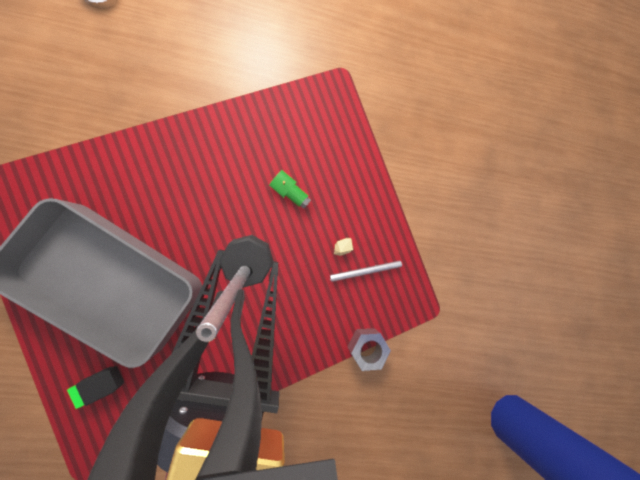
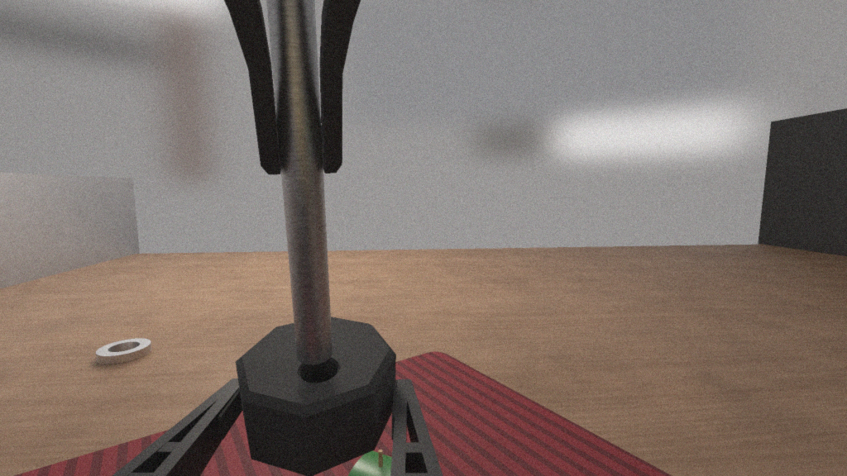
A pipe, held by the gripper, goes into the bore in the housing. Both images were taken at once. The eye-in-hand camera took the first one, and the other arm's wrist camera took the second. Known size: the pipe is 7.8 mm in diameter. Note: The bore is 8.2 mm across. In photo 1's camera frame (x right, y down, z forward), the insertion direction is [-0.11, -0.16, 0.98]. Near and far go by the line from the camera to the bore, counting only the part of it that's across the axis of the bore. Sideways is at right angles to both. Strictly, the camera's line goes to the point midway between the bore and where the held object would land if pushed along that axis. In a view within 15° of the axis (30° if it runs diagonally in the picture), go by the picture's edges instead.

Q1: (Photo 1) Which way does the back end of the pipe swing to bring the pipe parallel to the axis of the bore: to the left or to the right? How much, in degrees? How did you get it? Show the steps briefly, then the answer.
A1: Leading end at [244, 271]
50 mm back along its center line: [228, 297]
If it were straight, that would be at [228, 297]
The difference has a component of 0.0 px to the right
At about 1.95 px/mm, that's 0.0 / 1.95 = 0.0 mm
Its back end leans asin(0.0 / 50) = 0° that way
Answer: 0 deg
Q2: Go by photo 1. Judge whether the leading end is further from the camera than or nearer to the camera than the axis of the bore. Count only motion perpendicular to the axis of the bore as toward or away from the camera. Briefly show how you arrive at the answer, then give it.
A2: Photo 1: leading end at [244, 271], bore at [246, 272]
Photo 2: leading end at [314, 353], bore at [318, 369]
Let g be the gap along the axis, d the offset away from photo 1's camera, and s the offset to the right in photo 1
s ≈ -1.4 mm
In photo 1 it looks 0.0 mm out along the axis: 0.32 g + 0.95 d + 0.01 s = 0.0
In photo 2 it looks 3.4 mm out along the axis: 0.8 g - 0.5 d - 0.33 s = 3.4
Solving: g = 3.0 mm, d = -1.0 mm
Answer: nearer
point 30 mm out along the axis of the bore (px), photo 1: [238, 286]
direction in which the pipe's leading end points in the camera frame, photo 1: [-0.11, -0.16, 0.98]
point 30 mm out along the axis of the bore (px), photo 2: [310, 242]
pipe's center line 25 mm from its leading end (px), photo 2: [307, 249]
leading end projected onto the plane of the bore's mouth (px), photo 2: [315, 365]
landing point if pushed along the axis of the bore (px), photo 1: [245, 270]
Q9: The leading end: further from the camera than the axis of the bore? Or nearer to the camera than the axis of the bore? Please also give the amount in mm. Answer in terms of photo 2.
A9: 1.6 mm further
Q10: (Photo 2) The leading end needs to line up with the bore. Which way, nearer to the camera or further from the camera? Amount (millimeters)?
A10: 1.6 mm nearer
